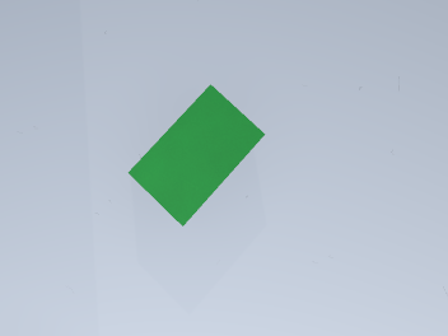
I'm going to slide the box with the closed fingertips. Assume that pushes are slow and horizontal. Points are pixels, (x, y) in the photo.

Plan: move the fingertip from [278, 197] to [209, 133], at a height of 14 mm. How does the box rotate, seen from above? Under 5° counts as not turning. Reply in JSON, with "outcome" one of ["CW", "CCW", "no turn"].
{"outcome": "CCW"}
